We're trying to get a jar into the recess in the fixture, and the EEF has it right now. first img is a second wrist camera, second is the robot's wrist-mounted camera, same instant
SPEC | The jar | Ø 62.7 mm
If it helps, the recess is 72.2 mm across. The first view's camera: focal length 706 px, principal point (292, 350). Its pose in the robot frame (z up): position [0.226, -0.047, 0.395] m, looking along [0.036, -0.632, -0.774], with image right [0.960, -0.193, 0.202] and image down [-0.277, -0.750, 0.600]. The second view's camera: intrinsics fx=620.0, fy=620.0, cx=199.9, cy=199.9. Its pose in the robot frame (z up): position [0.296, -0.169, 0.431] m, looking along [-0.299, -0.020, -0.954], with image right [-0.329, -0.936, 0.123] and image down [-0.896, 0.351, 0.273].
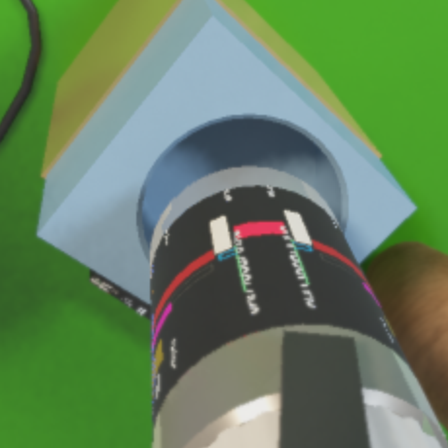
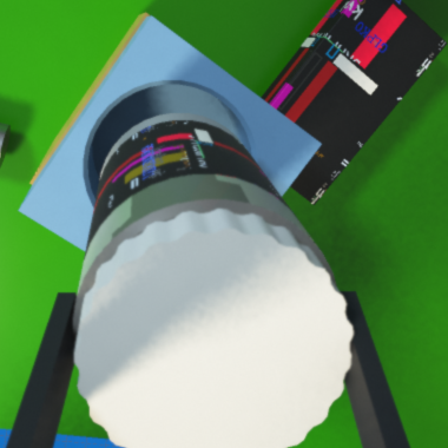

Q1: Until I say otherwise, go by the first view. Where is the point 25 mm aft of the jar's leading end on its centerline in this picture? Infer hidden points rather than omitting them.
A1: (256, 295)

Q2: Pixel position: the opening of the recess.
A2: (245, 220)

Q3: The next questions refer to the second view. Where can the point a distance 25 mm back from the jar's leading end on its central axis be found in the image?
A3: (183, 210)

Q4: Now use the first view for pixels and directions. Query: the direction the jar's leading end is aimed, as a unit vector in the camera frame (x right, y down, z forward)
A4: [-0.17, -0.58, 0.80]

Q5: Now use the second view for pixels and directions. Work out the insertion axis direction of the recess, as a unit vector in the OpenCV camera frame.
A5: [-0.12, -0.27, 0.95]

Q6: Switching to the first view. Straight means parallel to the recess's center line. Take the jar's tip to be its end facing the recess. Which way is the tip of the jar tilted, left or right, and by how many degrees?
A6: Right, 2 degrees

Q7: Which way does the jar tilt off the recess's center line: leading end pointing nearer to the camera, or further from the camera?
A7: further

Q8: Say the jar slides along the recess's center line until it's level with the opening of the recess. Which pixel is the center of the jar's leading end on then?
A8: (236, 222)

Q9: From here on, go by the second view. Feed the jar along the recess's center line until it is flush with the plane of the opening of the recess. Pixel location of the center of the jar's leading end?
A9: (173, 175)

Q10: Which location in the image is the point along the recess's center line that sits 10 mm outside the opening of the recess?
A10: (173, 174)

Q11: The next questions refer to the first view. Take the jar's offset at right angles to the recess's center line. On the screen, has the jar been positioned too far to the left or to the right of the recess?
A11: It has been positioned too far to the left.

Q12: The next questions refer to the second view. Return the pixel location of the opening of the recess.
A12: (171, 168)

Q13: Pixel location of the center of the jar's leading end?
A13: (178, 189)

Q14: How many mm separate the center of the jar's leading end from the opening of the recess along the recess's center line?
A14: 23.8 mm

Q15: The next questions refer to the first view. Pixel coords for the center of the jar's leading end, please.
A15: (246, 255)

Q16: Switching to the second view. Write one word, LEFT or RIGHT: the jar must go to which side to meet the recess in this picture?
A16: LEFT

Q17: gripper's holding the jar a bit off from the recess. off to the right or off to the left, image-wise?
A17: to the right

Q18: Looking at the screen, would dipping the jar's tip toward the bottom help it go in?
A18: Yes

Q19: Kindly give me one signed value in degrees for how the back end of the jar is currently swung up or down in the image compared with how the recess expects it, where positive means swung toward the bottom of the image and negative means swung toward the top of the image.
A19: +2°
